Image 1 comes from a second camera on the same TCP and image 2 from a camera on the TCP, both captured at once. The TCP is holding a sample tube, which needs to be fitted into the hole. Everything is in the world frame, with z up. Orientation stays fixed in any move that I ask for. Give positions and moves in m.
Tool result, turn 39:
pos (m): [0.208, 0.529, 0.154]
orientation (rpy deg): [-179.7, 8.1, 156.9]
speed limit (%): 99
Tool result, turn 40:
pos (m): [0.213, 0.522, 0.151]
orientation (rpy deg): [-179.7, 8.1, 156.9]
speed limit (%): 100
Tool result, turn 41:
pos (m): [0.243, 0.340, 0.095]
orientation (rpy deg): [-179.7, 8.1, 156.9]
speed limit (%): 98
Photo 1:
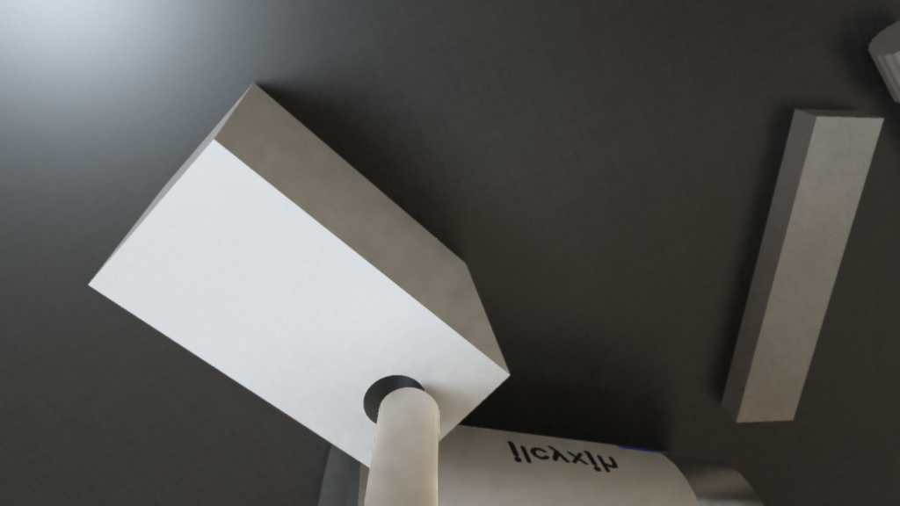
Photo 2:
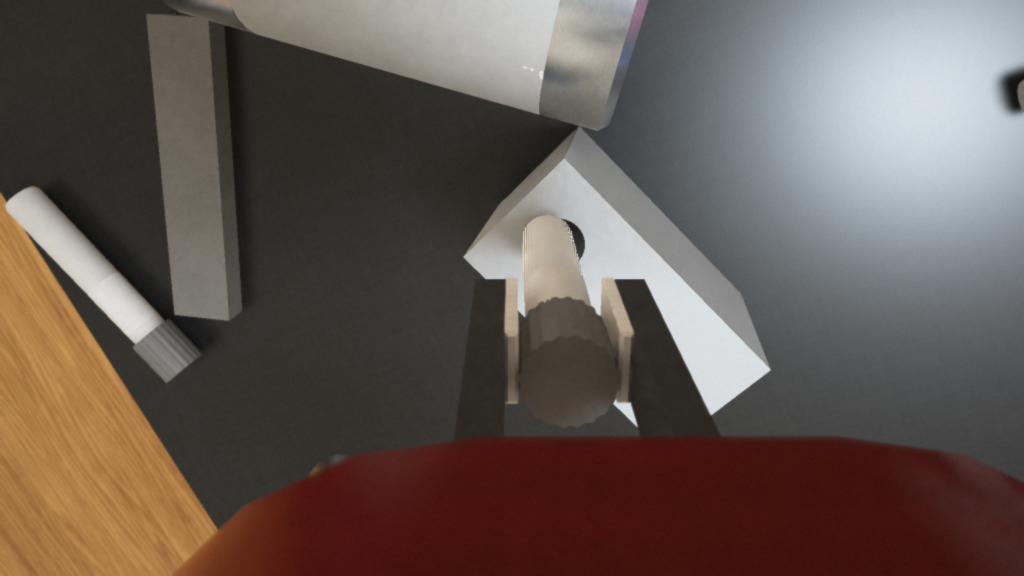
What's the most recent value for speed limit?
98%
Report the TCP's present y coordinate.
0.340
